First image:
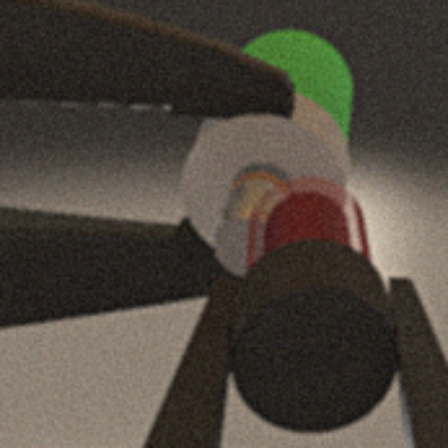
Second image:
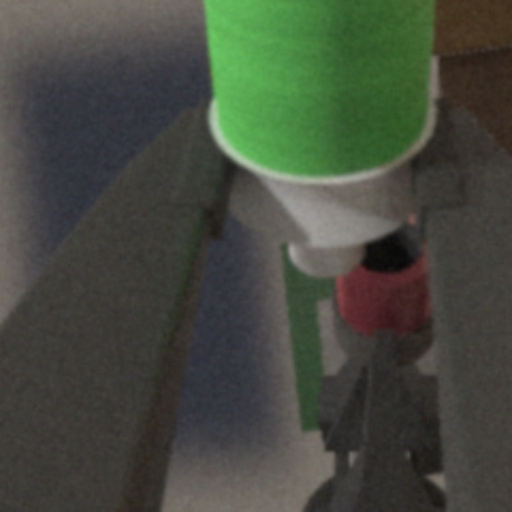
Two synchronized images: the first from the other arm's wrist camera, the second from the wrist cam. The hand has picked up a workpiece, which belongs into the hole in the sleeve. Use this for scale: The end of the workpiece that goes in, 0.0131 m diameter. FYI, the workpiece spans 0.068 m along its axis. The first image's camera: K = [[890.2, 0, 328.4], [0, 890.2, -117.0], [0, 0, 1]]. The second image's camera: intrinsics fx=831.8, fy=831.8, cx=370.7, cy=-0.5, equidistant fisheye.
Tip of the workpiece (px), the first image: (248, 247)
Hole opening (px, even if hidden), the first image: (307, 230)
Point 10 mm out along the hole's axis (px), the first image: (305, 198)
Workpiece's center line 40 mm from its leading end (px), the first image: (276, 141)
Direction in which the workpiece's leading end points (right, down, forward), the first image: [-0.07, 0.21, -0.98]
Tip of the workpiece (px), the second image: (326, 251)
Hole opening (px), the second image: (386, 244)
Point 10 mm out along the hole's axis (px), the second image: (387, 212)
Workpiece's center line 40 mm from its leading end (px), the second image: (321, 62)
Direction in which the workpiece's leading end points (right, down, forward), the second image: [-0.01, 0.87, 0.49]
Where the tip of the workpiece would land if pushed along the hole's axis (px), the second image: (329, 289)
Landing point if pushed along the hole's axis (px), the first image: (246, 289)
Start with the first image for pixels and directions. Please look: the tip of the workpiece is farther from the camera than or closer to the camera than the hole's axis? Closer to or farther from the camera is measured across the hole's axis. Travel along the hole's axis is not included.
Farther
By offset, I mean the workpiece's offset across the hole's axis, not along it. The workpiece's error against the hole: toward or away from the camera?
Away
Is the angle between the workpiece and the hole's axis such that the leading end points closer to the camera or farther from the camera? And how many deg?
Farther, 1 degree
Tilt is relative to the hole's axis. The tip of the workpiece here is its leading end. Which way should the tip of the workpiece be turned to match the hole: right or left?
Right
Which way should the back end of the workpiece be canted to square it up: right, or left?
It should be canted left.
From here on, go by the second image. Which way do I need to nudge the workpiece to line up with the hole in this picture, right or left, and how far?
Right, 11.1 mm
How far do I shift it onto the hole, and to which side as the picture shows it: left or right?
11.1 mm to the right
